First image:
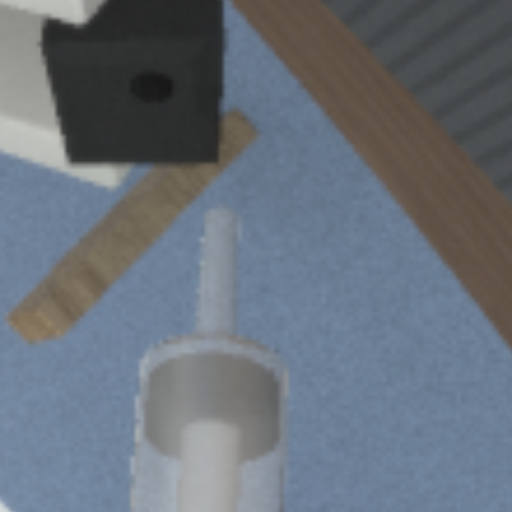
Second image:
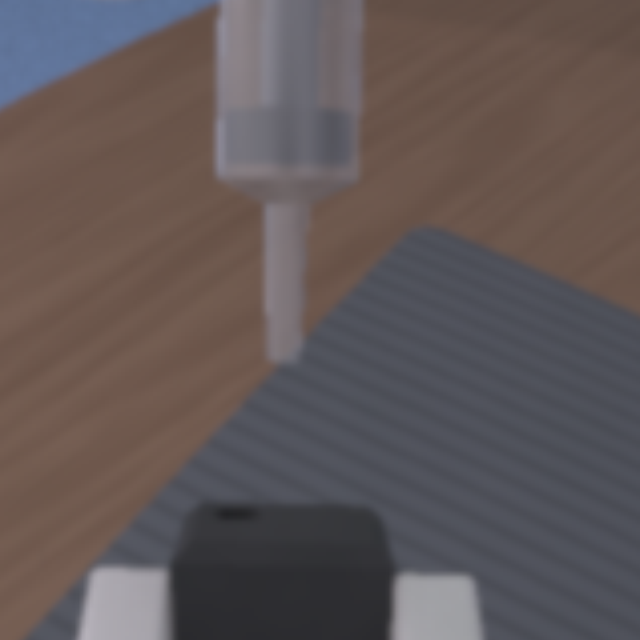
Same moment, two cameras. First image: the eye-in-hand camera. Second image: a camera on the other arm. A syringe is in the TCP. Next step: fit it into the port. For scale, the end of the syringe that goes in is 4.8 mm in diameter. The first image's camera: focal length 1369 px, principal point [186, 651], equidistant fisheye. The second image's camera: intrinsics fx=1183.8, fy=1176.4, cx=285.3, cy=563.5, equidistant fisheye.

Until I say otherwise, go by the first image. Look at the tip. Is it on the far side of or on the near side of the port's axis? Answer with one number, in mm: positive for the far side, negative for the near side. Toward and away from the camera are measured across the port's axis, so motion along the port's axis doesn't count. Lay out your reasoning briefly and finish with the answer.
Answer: The first image: tip at [222, 217], port at [151, 87]
The second image: tip at [283, 359], port at [236, 513]
Let g be the gap along the axis, d the offset away from the first image's camera, and s the offset to the right in the first image
s ≈ 9.4 mm
In the first image it looks 14.5 mm out along the axis: 0.74 g + 0.67 d - 0.03 s = 14.5
In the second image it looks 5.3 mm across the axis (right is positive): 0.99 d + 0.16 s = 5.3
Solving: g = 16.5 mm, d = 3.8 mm
Final answer: 3.8
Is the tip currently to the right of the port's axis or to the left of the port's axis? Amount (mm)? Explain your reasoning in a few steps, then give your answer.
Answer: Tip at [222, 217], port at [151, 87]
Gap along the axis ≈ 16.5 mm
Pushed straight in, it lands at [227, 113]
Its miss has a component of 77.3 px right
Scale that way ≈ 8.24 px/mm
Offset = 77.3 / 8.24 = 9.4 mm
Final answer: 9.4 mm right
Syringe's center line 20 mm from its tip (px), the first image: [214, 362]
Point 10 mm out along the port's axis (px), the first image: [146, 149]
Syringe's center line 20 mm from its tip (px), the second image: [287, 189]
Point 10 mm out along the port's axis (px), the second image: [237, 426]
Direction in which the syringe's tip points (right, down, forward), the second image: [-0.02, 0.95, 0.30]
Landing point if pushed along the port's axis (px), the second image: [280, 495]
